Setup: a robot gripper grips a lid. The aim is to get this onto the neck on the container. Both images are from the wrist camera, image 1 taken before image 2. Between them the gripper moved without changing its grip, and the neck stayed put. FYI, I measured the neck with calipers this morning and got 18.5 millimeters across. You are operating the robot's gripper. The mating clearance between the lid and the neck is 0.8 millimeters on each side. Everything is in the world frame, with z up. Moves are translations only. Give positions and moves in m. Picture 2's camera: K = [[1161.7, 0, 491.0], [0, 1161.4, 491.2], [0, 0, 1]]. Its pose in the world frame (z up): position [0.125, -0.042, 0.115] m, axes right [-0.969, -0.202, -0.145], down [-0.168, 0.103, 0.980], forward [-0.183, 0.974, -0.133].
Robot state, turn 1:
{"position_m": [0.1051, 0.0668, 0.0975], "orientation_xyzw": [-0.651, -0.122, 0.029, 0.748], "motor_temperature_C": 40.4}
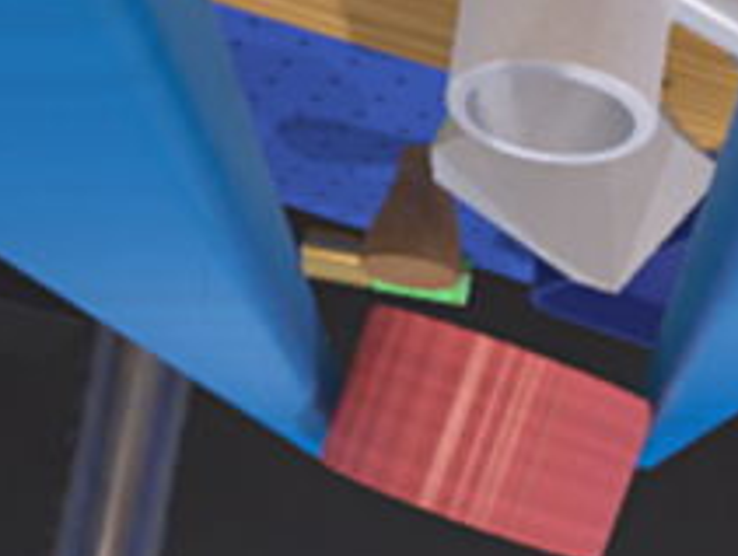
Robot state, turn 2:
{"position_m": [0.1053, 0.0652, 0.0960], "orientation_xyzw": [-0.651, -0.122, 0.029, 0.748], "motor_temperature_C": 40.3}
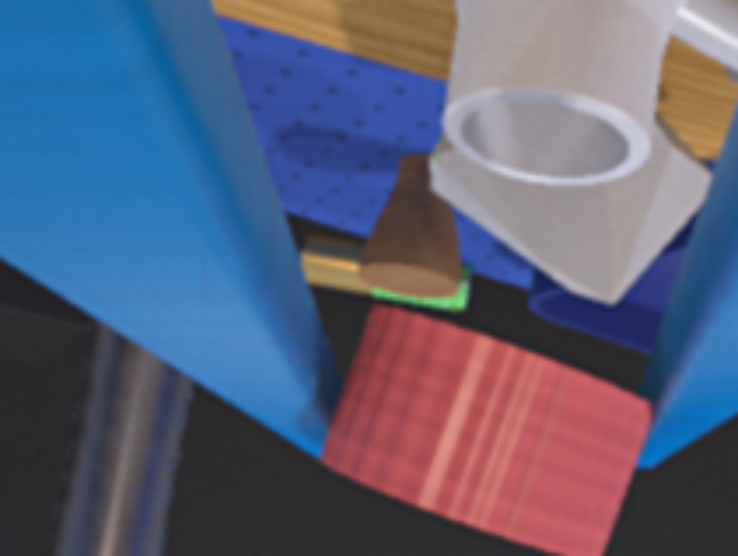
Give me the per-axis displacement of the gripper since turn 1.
[0.0002, -0.0016, -0.0015]
